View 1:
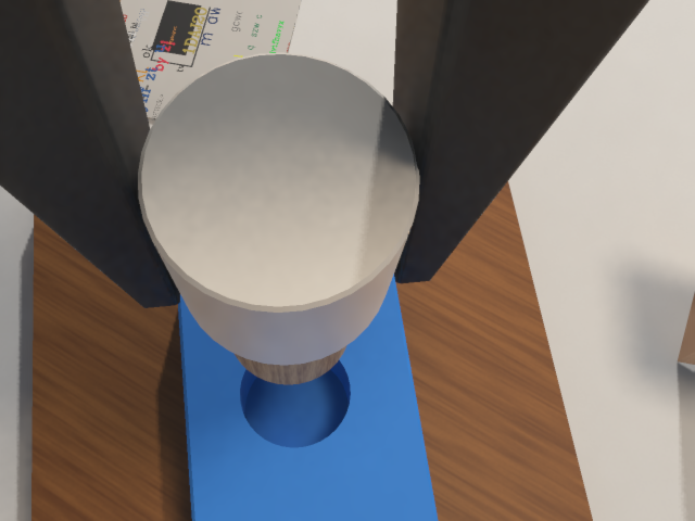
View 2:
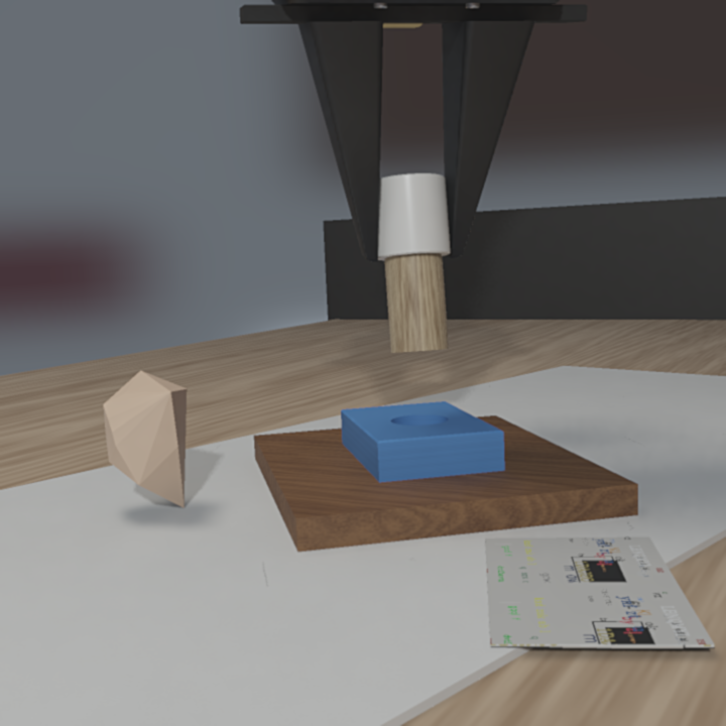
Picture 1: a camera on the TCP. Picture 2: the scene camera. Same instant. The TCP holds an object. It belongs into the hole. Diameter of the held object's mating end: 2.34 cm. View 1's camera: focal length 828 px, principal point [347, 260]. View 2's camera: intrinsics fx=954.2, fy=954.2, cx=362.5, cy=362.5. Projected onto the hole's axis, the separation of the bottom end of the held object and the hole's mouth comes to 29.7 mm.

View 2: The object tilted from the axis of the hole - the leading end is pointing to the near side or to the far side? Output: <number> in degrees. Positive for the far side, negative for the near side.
-6

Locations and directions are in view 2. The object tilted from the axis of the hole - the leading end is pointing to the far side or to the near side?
Near side

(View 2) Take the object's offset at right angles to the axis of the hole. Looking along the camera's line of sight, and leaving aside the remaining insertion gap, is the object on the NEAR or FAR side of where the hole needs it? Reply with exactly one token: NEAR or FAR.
NEAR

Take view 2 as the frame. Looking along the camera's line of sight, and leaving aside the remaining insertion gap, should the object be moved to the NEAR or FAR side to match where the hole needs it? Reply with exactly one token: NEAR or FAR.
FAR

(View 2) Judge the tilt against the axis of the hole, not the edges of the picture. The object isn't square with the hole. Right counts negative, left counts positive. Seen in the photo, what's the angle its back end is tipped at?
2°

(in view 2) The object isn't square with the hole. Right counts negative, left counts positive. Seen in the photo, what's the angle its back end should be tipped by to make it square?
-2°

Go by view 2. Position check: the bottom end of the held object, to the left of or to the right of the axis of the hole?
Right

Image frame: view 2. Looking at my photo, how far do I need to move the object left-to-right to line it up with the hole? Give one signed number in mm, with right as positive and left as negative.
-1.2 mm
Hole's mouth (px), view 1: [295, 392]
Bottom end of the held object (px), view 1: [289, 322]
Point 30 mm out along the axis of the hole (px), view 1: [290, 350]
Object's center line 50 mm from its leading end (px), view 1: [283, 234]
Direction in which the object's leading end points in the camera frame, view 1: [-0.05, 0.30, 0.95]
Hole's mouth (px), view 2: [419, 419]
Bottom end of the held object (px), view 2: [419, 350]
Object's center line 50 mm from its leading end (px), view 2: [411, 228]
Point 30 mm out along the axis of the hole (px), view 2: [416, 348]
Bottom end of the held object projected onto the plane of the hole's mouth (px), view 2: [422, 422]
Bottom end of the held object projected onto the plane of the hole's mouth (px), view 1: [293, 367]
